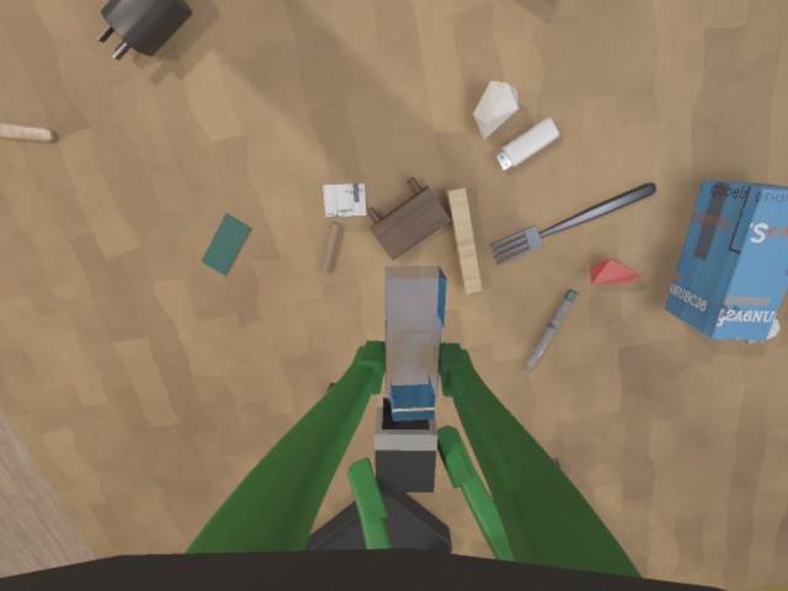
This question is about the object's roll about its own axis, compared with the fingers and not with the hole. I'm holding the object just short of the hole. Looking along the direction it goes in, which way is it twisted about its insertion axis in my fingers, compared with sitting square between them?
Counterclockwise

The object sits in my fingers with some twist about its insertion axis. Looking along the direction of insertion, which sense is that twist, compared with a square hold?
Counterclockwise

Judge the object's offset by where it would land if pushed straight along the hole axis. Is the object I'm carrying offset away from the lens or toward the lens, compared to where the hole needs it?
It's offset toward the lens.

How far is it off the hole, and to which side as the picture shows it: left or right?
2 mm to the right

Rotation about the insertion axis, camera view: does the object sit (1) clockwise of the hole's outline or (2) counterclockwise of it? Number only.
2

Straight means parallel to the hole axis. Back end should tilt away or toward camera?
toward

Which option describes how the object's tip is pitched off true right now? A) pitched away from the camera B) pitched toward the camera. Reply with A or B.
B

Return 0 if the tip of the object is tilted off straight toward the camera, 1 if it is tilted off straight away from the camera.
0
